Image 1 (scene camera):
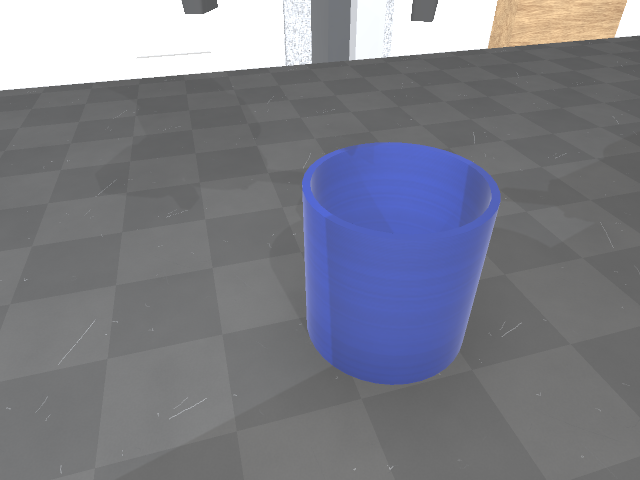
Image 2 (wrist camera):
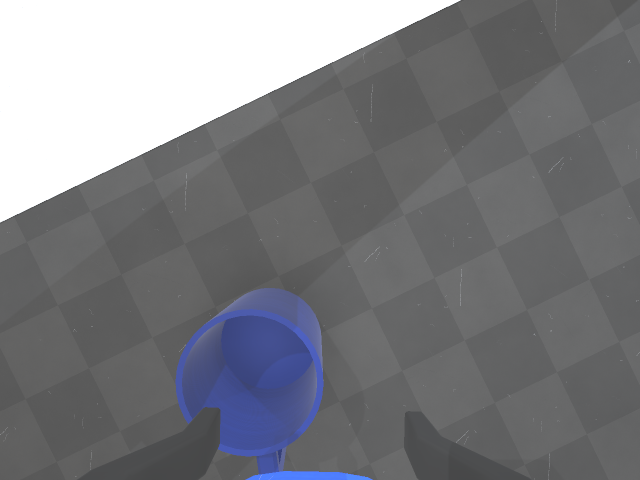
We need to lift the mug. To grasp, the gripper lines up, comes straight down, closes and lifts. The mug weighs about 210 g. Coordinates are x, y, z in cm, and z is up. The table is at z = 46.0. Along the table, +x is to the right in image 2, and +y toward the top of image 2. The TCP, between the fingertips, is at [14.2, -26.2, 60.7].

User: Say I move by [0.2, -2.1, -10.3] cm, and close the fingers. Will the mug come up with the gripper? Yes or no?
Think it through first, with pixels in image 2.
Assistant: Open fingertips: [267, 374] and [368, 376]
Their height above the table: 4.5 cm
Way in: clear.
The fingers overlap it by 3.7 cm from their tips.
Width at the pads: 0.6 cm
Once gripped, the pads press on it head-on.
Weight: about 210 g
Center of mass: [264, 362], 3.7 cm horizontally from the middle of where it's gripped
The pads can hold that.
Answer: Yes

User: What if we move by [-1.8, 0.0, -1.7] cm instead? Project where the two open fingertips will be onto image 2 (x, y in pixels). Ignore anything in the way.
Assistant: [186, 405] and [349, 408]

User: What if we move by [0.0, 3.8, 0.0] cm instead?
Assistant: [220, 323] and [404, 327]

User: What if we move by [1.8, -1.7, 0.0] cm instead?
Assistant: [269, 474] and [453, 477]

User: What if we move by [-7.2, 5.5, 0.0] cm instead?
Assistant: [18, 274] and [205, 279]
